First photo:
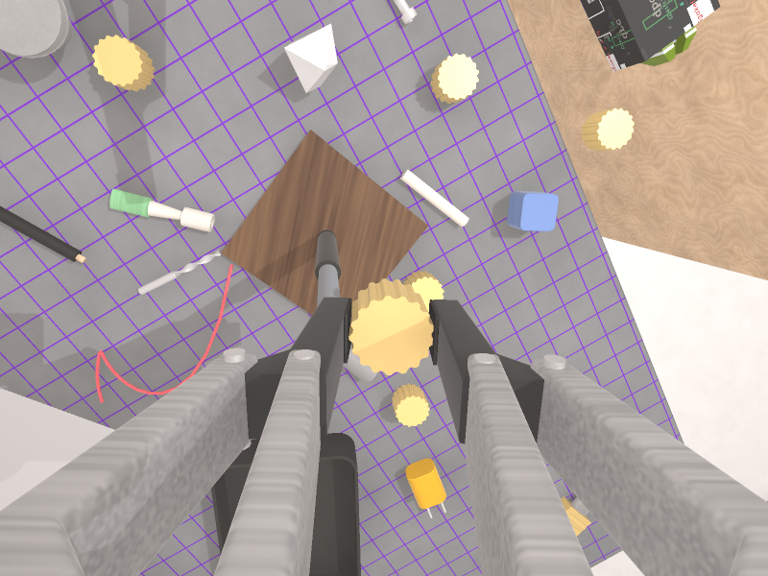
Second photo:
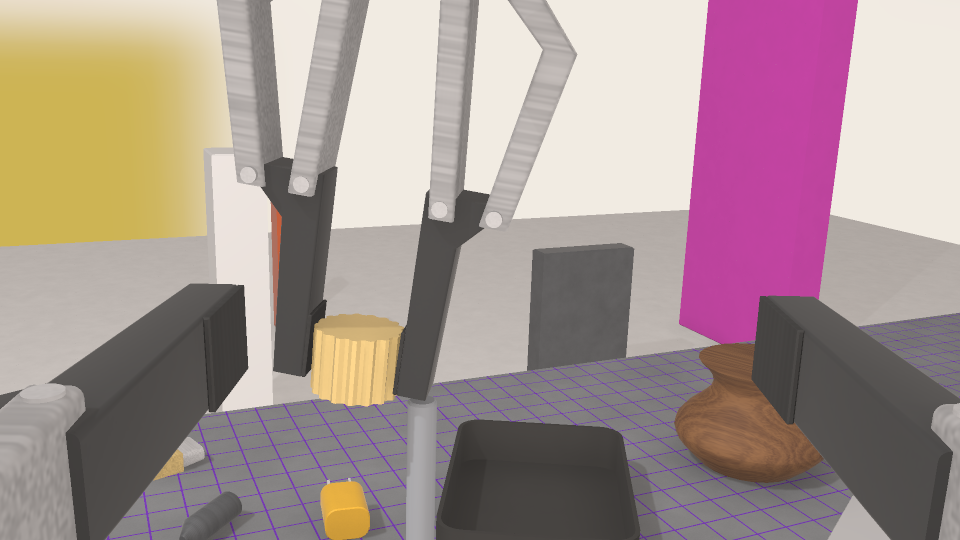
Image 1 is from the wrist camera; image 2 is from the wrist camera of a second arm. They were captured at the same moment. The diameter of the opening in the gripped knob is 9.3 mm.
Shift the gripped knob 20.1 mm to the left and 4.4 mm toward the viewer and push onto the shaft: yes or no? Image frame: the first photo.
No. Tilt the gripped knob's back end 4° to the right, pivoting on its leading end. Then make that move, and slide it straight on.
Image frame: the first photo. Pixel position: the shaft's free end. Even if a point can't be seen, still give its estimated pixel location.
(329, 314)
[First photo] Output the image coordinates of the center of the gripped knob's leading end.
(388, 314)
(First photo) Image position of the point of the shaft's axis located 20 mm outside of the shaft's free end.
(330, 335)
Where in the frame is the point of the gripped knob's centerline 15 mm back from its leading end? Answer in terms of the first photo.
(391, 330)
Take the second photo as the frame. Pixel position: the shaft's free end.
(422, 399)
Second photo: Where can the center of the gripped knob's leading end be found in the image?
(355, 388)
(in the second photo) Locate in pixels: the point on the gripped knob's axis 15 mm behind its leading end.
(358, 342)
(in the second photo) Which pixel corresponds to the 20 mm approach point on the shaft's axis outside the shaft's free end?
(423, 336)
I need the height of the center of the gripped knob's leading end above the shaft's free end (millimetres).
1.9 mm
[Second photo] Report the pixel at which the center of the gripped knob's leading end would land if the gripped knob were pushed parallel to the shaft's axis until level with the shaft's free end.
(355, 394)
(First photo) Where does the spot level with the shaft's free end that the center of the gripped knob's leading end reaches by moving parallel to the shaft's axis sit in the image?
(387, 313)
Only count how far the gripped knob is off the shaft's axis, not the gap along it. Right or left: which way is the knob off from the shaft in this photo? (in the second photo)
It's off to the left.
